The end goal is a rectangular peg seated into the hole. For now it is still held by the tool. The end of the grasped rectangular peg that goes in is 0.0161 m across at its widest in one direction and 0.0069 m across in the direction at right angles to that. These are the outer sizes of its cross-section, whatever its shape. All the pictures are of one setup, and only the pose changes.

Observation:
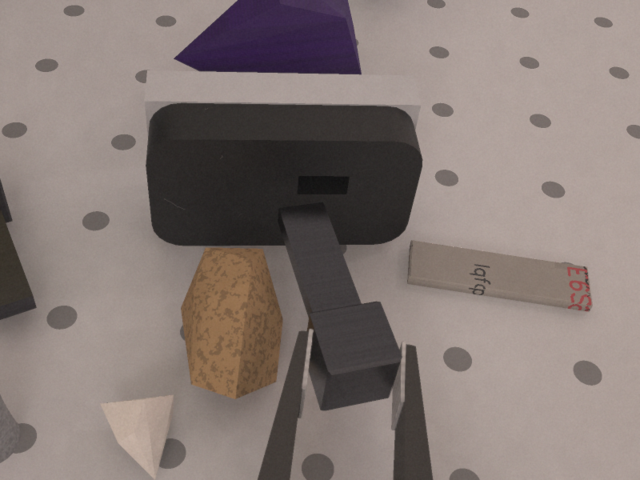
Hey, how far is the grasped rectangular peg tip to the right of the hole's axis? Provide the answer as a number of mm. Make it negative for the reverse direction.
-9

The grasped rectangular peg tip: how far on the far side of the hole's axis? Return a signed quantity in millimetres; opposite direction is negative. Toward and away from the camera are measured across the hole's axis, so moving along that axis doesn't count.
0

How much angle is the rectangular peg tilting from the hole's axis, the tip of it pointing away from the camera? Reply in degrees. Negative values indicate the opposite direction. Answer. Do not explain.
-2

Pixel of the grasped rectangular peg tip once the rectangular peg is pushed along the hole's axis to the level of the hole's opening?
(298, 188)

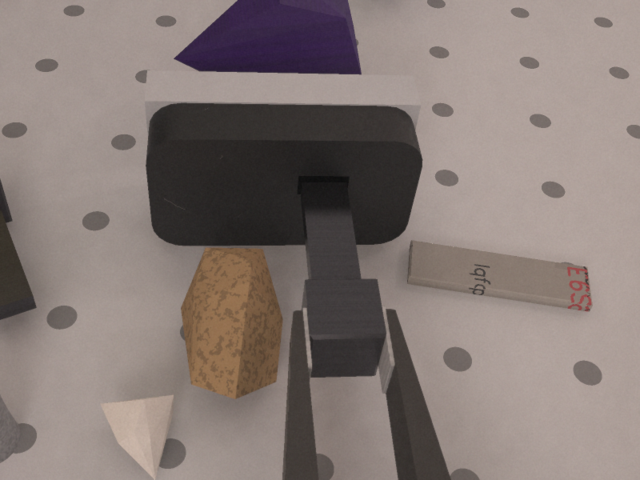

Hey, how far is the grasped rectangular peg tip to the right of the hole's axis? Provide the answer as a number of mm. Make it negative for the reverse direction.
0

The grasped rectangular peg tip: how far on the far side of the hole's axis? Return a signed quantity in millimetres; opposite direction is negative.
0

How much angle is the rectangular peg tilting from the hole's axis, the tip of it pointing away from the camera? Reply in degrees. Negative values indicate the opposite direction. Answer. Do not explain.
0

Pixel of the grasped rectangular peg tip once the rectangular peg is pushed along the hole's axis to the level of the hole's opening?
(322, 185)

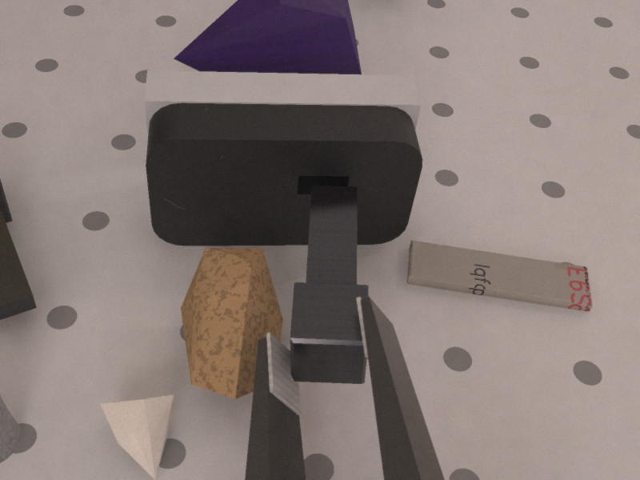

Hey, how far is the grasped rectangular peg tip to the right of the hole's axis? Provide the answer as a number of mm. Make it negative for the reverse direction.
4

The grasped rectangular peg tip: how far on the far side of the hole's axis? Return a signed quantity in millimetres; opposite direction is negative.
-1

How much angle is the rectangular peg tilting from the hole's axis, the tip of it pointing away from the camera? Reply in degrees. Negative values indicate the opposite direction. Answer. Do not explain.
1

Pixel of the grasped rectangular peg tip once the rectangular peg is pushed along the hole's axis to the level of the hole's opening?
(332, 182)

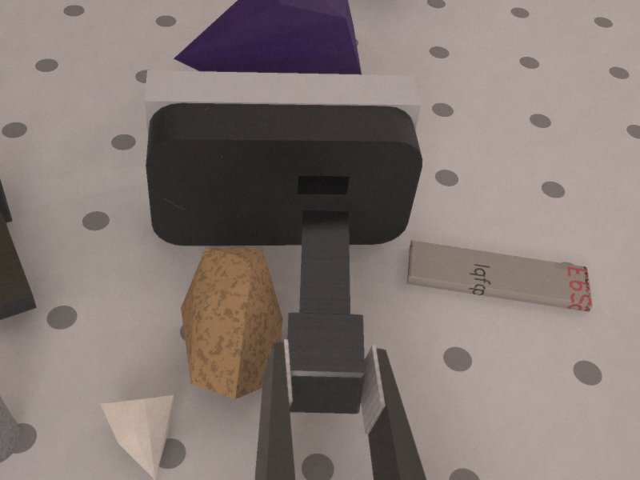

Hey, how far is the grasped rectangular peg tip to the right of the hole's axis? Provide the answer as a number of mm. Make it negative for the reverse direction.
-1

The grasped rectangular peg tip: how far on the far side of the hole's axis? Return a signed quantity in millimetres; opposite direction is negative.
4

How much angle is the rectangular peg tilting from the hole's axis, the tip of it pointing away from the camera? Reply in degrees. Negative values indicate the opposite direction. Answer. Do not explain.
1

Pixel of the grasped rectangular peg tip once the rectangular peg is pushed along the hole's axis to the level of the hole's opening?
(322, 193)

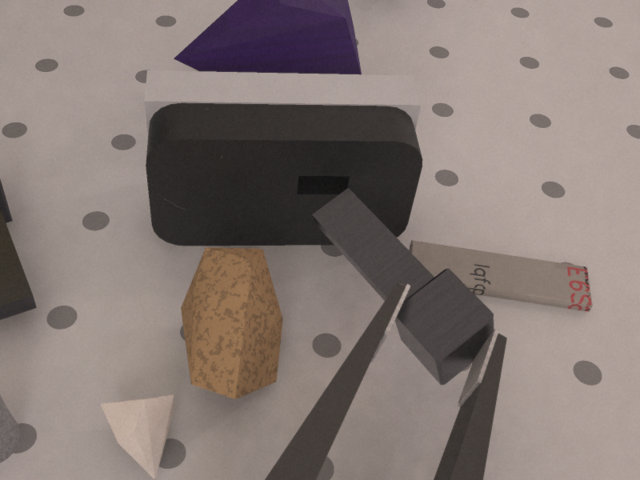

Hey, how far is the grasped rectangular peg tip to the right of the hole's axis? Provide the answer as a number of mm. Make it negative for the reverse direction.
2

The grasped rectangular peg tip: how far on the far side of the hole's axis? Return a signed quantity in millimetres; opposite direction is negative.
0

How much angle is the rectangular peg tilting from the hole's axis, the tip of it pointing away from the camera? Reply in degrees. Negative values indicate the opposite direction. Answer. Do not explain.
-6

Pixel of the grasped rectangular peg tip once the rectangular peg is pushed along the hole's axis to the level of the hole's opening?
(329, 185)

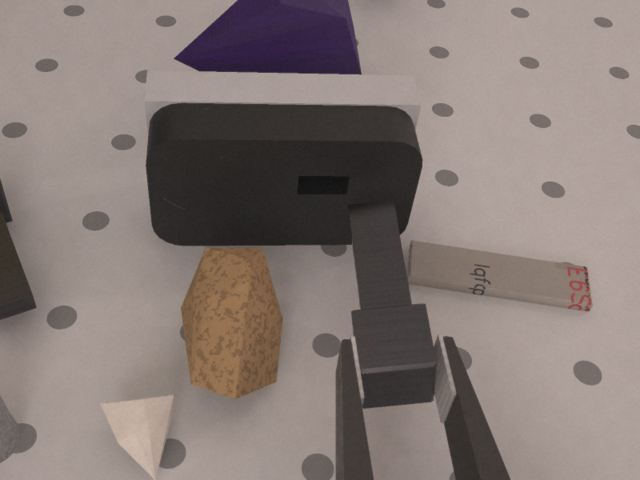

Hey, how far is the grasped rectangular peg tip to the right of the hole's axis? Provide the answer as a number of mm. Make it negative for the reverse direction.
16

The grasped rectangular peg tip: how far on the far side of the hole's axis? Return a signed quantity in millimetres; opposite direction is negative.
3

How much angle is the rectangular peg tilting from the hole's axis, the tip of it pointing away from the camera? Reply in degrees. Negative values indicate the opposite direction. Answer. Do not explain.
-1

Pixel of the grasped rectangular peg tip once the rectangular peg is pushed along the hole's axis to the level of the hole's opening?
(366, 184)

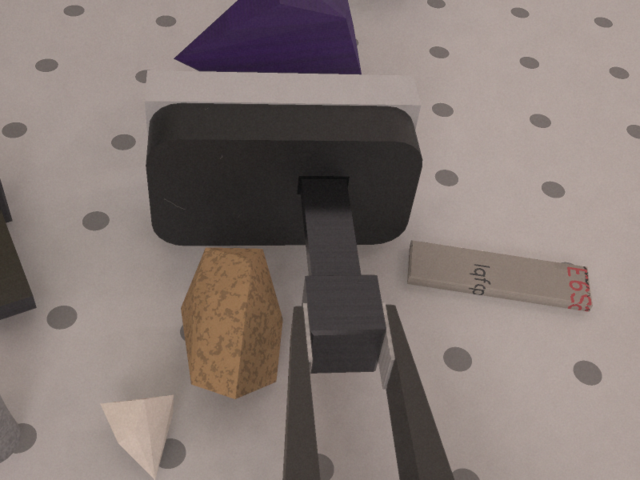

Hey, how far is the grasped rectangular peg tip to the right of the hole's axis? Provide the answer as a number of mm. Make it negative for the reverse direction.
0

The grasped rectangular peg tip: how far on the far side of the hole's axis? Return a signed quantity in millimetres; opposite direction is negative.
0

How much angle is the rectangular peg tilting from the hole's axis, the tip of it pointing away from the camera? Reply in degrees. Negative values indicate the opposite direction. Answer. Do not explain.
0

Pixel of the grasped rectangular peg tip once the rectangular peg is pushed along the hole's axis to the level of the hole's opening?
(323, 185)

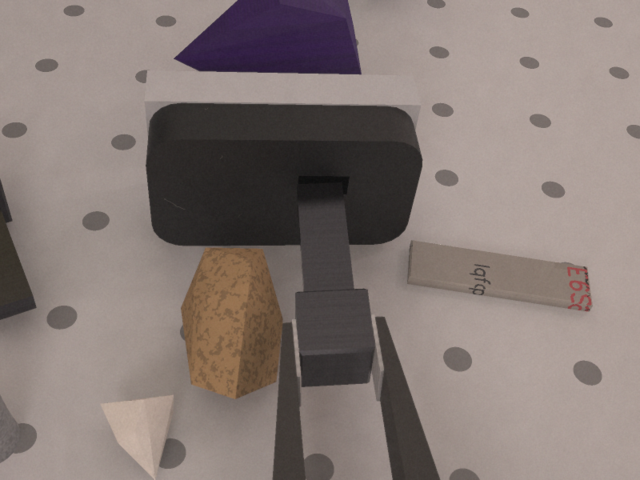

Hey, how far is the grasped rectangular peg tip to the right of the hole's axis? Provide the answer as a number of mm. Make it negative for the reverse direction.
-2

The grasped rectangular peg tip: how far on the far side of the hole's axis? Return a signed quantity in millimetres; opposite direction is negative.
-1

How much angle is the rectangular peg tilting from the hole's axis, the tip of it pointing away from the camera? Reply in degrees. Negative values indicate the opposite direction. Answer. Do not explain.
-4

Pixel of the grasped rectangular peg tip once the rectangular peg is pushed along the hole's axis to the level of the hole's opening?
(318, 184)
